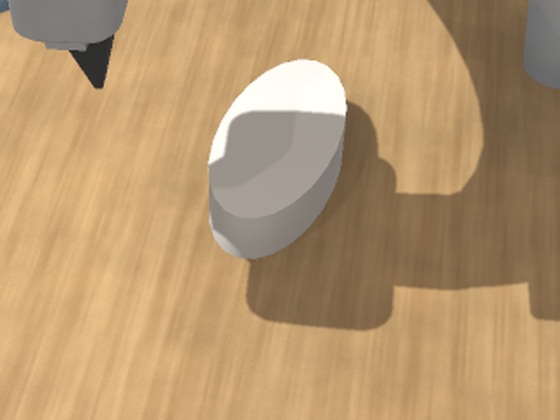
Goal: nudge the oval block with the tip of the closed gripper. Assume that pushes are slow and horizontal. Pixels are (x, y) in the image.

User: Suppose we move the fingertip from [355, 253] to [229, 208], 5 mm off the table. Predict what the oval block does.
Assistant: It slides, and turns clockwise by about 40° (seen from above).
